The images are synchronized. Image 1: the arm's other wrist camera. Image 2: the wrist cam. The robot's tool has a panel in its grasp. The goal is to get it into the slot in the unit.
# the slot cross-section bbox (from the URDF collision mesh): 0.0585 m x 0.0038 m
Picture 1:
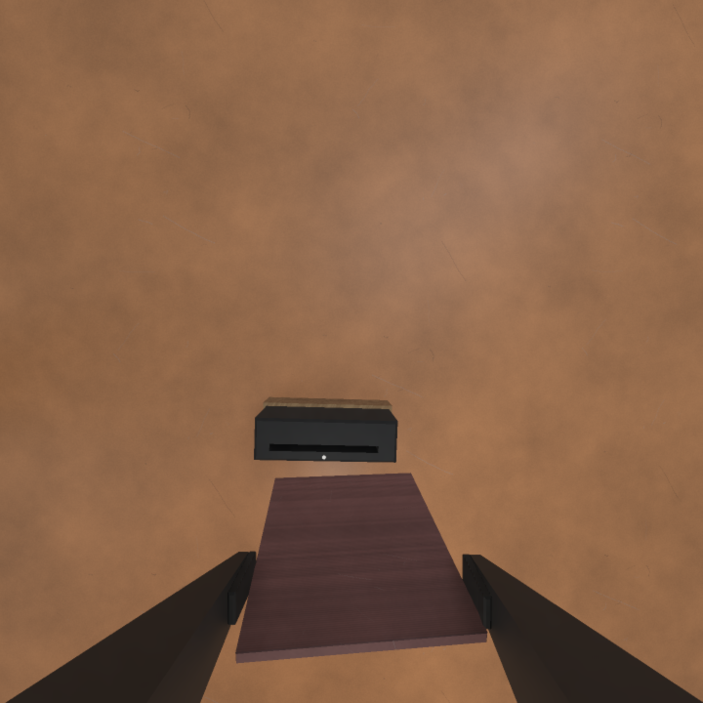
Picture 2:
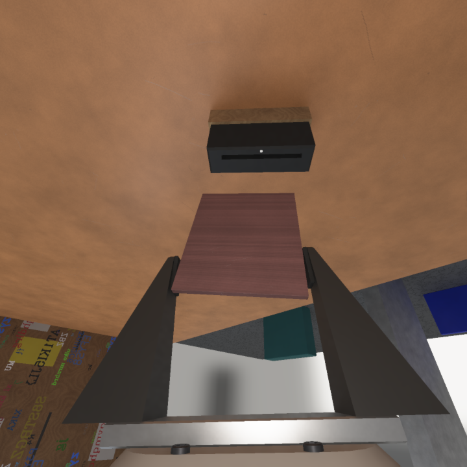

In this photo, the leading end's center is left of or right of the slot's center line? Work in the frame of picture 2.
left

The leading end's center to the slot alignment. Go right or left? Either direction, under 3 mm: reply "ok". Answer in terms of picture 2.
right

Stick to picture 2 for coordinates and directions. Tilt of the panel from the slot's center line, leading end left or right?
right

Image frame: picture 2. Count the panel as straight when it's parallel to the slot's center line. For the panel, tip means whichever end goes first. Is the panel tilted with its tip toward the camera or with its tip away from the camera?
It's tilted 9° with its tip away from the camera.

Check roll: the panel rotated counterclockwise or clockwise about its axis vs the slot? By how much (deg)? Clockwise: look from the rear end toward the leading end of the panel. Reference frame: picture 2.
counterclockwise, 2 degrees

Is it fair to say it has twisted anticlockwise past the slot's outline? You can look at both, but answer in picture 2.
Yes
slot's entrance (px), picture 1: [324, 448]
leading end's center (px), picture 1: [344, 478]
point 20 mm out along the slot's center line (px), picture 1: [323, 461]
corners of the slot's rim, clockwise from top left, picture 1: [269, 443], [378, 446], [378, 453], [269, 450]
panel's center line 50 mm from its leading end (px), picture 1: [356, 573]
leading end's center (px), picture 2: [247, 195]
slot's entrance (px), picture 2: [261, 156]
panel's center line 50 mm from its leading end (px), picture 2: [241, 256]
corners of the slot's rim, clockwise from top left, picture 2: [221, 155], [302, 153], [301, 158], [221, 159]
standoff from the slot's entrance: 3.95 cm
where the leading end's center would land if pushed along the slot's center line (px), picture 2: [247, 157]
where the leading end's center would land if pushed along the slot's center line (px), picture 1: [342, 448]

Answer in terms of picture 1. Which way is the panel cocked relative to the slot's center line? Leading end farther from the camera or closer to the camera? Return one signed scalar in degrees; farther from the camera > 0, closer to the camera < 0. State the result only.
-9
